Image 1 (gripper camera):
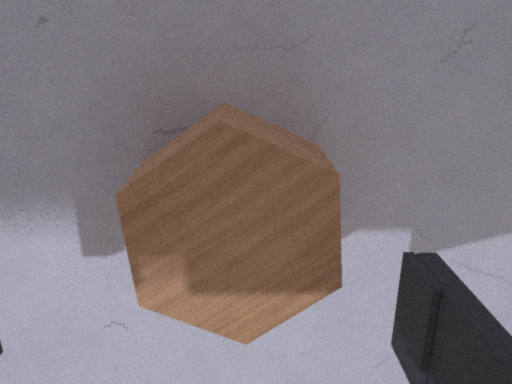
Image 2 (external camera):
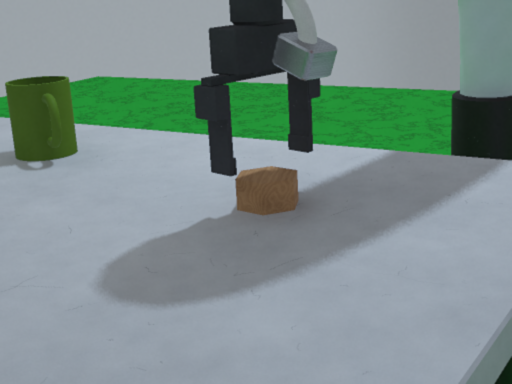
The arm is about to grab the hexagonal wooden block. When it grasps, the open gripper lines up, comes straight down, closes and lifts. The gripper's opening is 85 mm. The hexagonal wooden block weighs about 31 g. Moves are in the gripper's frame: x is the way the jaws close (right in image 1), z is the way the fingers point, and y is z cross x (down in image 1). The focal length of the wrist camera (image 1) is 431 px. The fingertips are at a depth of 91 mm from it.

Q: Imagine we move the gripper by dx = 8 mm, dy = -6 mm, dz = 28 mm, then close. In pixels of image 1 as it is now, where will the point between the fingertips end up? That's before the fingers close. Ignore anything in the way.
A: (237, 221)

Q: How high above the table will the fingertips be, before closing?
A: 6 mm

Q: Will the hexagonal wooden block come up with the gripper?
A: Yes

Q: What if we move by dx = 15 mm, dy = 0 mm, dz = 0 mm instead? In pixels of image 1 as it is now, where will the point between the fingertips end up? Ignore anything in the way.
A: (269, 301)

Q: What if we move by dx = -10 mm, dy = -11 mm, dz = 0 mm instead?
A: (144, 255)
